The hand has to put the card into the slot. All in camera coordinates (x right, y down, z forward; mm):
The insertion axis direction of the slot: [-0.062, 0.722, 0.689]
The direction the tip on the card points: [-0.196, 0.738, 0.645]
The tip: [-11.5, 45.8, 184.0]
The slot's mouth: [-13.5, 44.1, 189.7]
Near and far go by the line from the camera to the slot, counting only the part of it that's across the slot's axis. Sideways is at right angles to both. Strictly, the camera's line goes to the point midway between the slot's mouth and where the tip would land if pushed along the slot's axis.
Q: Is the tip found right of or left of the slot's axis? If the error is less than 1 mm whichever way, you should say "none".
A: Right

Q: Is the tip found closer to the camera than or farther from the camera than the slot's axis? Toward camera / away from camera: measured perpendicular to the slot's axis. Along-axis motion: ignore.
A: Closer

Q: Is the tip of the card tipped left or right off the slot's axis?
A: Left

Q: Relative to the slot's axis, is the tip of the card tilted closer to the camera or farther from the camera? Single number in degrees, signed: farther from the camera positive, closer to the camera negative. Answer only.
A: -2
